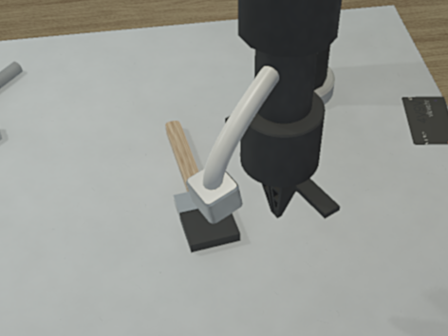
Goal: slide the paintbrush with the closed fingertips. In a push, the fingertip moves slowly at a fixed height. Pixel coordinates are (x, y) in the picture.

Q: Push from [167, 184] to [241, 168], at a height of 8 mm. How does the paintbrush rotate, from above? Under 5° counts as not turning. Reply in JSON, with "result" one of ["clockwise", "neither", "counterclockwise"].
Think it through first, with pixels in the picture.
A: In the picture, it goes mostly right.
The center of mass is at [197, 193].
The push's line passes above the center of mass.
Pushing right, above the center of mass, turns it clockwise.
Answer: {"result": "clockwise"}
